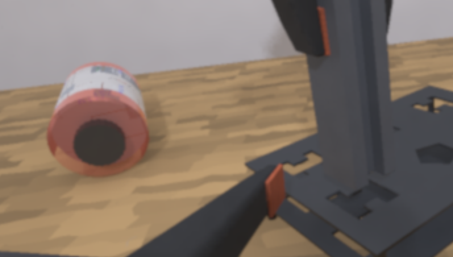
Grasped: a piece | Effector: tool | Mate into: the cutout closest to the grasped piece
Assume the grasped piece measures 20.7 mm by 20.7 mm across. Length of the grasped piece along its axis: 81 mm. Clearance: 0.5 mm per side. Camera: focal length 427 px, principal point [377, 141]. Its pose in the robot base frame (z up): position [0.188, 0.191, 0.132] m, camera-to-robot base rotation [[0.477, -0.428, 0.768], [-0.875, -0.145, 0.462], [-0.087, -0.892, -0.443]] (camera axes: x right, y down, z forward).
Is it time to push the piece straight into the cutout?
Yes. It's lined up and straight, so guide it straight in.
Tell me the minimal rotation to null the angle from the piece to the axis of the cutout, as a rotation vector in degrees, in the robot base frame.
[0, -1, 0]
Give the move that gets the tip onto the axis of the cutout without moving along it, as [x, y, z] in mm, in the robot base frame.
[-0.1, 0.1, 0.0]
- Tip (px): [360, 173]
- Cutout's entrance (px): [362, 196]
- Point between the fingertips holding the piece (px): [343, 45]
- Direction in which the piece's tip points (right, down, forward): [0.08, 0.90, 0.44]
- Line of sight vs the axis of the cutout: 57 deg
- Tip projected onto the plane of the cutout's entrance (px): [362, 195]
